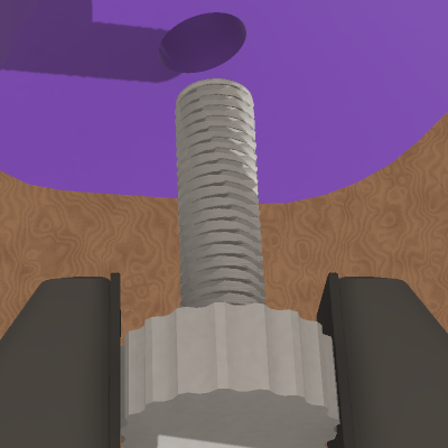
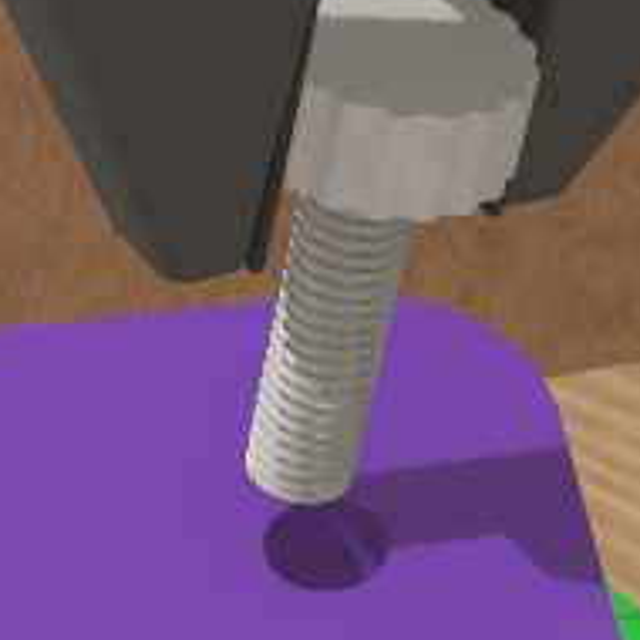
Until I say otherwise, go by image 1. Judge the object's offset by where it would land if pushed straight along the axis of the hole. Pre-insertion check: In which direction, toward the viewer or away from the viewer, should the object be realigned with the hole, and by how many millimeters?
Toward the viewer, 3 mm
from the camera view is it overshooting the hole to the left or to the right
to the left
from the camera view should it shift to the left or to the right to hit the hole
to the right
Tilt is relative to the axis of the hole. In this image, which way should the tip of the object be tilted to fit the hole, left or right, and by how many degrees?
Left, 12.8 degrees
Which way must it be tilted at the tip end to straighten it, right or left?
left
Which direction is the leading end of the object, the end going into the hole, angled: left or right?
right
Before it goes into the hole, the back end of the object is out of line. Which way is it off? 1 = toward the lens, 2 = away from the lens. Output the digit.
1
